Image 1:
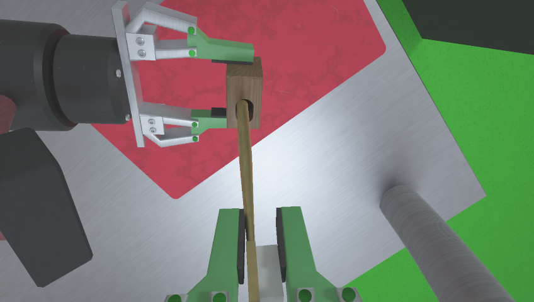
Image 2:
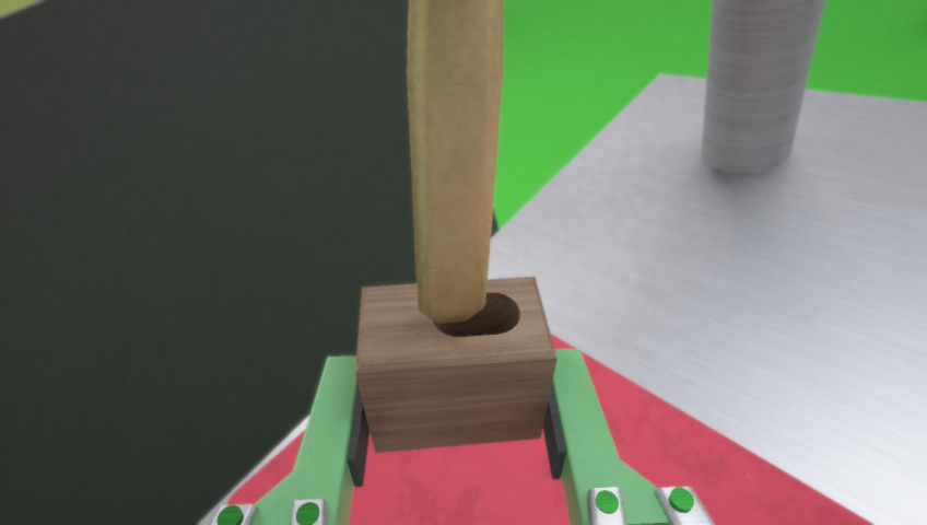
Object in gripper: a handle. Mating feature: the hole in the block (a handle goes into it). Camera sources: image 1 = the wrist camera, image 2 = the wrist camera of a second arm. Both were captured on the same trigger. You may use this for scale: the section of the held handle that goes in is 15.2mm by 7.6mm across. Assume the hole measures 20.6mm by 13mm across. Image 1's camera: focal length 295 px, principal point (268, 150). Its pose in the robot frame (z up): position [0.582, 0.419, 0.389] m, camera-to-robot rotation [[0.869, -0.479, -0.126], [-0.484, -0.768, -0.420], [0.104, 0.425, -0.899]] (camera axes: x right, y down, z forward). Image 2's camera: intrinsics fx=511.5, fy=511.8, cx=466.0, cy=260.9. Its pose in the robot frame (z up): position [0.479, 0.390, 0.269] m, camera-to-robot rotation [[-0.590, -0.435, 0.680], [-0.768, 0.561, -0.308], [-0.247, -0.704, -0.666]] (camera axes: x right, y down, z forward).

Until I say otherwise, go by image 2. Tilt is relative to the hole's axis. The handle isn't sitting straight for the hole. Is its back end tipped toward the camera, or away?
Away
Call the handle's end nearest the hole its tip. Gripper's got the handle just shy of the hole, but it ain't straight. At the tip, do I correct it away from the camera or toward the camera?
Away
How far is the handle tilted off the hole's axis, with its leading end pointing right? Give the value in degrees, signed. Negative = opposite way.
-2
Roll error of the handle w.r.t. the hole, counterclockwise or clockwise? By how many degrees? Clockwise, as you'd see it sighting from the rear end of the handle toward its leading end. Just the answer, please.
Counterclockwise, 4°
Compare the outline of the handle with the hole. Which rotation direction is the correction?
Clockwise
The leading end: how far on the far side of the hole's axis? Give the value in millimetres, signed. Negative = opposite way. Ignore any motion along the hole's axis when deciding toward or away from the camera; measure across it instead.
-2.2
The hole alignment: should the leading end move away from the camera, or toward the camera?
Away
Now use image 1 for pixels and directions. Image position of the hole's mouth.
(244, 111)
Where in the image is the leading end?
(242, 106)
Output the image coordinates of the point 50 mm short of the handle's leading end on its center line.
(245, 152)
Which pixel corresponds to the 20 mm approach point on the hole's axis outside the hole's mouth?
(244, 127)
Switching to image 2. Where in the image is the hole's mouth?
(476, 313)
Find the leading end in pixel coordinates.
(451, 314)
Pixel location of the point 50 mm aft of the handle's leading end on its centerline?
(455, 104)
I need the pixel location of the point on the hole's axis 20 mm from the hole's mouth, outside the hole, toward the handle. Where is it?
(477, 249)
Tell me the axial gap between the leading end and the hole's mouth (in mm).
2.1 mm
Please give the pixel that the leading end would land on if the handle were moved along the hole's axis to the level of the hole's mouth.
(451, 321)
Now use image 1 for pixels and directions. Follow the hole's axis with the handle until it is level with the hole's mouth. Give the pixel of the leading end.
(242, 104)
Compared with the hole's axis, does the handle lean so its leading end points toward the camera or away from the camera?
Toward
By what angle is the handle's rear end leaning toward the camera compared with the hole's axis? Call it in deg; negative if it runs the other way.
-2
